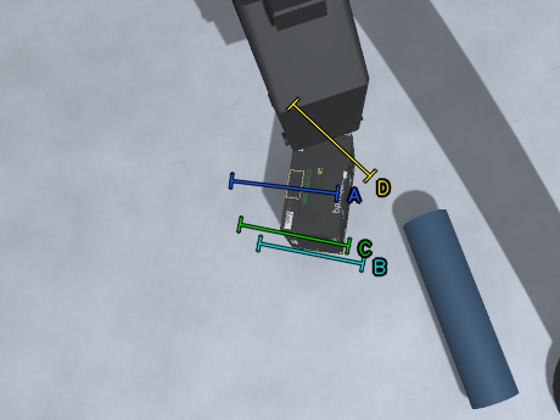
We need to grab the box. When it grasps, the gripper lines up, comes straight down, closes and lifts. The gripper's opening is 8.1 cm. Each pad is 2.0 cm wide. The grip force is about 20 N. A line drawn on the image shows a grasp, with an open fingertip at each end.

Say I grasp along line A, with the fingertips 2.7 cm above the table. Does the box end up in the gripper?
No
